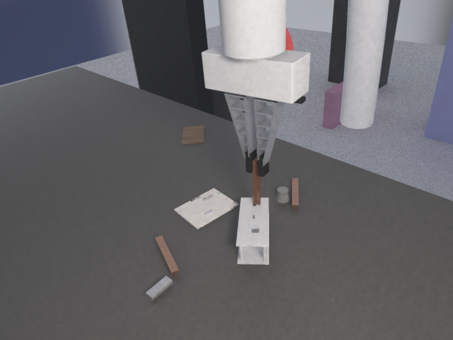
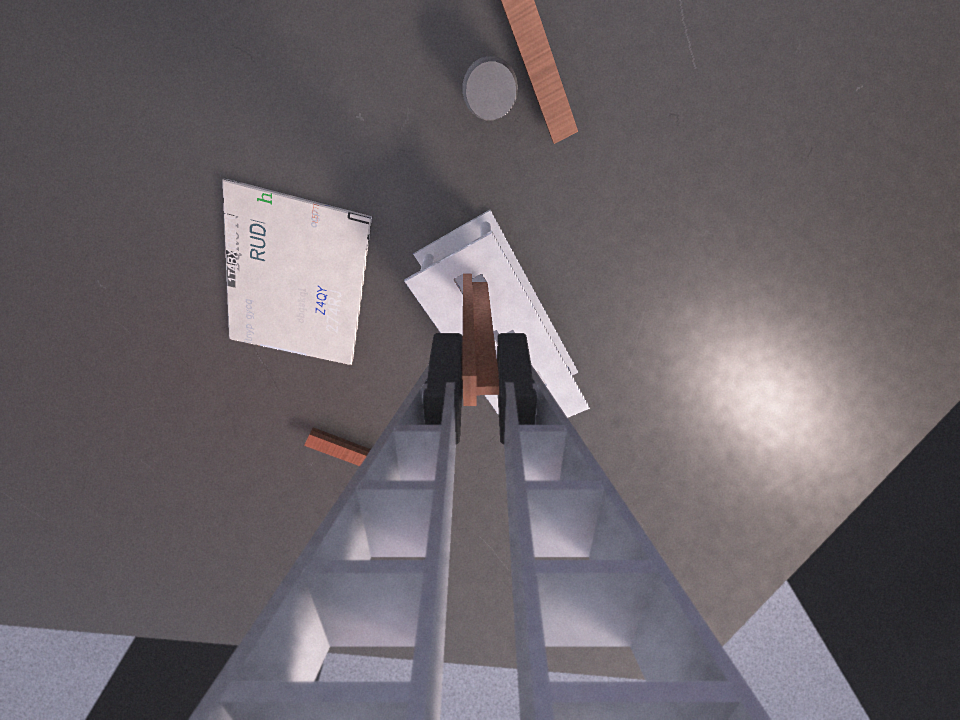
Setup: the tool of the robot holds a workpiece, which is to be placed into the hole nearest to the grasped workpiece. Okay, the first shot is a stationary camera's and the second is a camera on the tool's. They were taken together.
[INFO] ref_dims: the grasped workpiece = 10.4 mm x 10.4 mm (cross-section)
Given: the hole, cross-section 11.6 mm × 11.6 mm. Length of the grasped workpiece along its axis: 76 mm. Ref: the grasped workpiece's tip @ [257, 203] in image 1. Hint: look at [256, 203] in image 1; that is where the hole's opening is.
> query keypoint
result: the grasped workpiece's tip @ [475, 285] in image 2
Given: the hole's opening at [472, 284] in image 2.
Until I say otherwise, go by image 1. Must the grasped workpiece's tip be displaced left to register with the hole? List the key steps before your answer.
Tip at [257, 203], hole at [256, 203]
Gap along the axis ≈ 0.3 mm
Pushed straight in, it lands at [257, 203]
Its miss has a component of 0.6 px right
Scale that way ≈ 0.67 px/mm
Offset = 0.6 / 0.67 = 0.9 mm
Answer: yes
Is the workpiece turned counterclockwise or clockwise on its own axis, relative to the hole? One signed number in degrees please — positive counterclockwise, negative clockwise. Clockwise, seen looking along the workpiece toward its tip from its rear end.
-30
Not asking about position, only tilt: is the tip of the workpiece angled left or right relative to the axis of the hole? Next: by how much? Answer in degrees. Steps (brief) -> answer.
Tip at [257, 203]
50 mm back along its center line: [257, 175]
If it were straight, that would be at [256, 175]
The difference has a component of 1.3 px right
At about 0.71 px/mm, that's 1.3 / 0.71 = 1.8 mm
Its rear end leans asin(1.8 / 50) = 2° that way, so its tip points left
Answer: 2° left
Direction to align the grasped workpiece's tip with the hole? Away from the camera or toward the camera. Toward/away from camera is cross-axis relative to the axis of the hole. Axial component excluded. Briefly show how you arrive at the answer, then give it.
Image 1: tip at [257, 203], hole at [256, 203]
Image 2: tip at [475, 285], hole at [472, 284]
Let g be the gap along the axis, d the offset away from image 1's camera, and s the offset to the right in image 1
s ≈ 1.0 mm
In image 1 it looks -0.3 mm out along the axis: 0.79 g + 0.61 d = -0.3
In image 2 it looks 0.3 mm out along the axis: 0.4 g - 0.75 d - 0.52 s = 0.3
Solving: g = 0.3 mm, d = -0.9 mm
Answer: away
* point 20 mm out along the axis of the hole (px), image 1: [256, 192]
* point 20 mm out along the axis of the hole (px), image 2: [471, 305]
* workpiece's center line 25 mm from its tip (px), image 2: [476, 311]
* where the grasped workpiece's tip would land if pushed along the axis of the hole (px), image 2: [475, 284]
